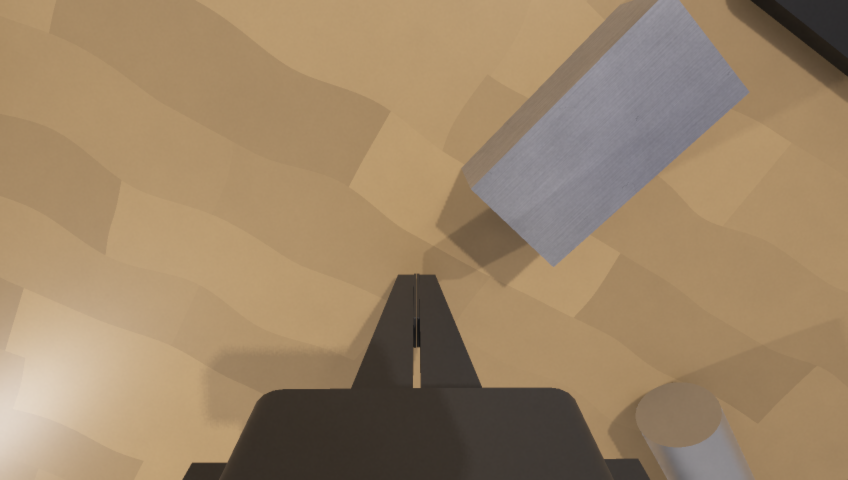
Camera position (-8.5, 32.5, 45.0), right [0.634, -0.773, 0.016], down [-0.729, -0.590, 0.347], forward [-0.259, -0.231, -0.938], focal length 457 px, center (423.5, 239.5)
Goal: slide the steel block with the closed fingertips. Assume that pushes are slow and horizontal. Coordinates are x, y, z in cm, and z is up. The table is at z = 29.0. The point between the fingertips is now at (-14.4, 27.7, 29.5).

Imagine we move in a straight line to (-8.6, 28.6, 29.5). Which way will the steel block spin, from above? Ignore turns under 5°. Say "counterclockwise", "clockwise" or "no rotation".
clockwise

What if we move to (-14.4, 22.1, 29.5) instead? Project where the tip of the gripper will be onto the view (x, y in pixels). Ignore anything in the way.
(523, 364)

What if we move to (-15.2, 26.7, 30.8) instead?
(424, 333)

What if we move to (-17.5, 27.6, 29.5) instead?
(369, 343)
